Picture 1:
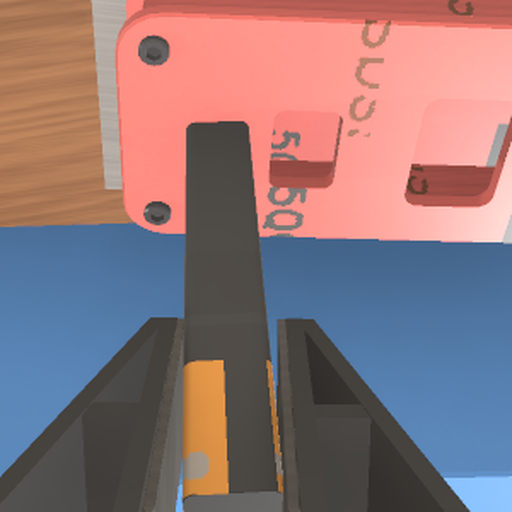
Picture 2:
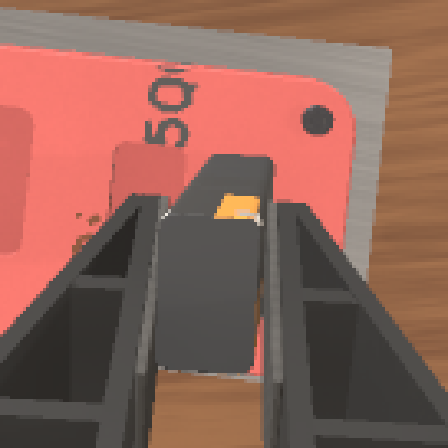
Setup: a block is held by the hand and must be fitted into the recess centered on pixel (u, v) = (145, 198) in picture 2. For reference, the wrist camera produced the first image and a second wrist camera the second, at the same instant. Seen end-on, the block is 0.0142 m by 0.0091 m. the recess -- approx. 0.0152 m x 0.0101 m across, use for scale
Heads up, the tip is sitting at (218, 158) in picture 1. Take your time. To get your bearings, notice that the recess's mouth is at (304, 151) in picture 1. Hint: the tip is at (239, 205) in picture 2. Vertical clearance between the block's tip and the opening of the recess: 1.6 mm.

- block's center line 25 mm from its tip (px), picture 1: (224, 292)
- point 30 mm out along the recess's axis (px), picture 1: (323, 315)
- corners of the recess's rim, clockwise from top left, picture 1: (274, 109), (344, 112), (332, 189), (267, 187)
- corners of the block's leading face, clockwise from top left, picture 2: (208, 152), (275, 156), (269, 259), (203, 254)
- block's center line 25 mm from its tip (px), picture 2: (227, 238)
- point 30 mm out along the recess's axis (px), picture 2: (120, 234)
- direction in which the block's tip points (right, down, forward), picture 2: [0.11, -0.03, 0.99]
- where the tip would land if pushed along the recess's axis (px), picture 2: (239, 204)
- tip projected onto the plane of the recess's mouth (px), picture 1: (218, 151)

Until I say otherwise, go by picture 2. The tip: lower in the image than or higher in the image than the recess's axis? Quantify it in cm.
0.07 cm lower

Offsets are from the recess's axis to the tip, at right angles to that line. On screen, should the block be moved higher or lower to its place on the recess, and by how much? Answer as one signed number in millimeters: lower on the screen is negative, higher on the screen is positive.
+0.7 mm

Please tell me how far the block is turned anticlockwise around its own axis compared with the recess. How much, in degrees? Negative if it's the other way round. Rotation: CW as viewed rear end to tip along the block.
+3

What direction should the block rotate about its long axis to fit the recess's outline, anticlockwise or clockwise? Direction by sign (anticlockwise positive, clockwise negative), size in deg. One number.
-3

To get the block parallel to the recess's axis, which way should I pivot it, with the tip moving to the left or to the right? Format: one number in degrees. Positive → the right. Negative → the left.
-2

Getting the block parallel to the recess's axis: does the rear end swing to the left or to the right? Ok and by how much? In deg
2° right
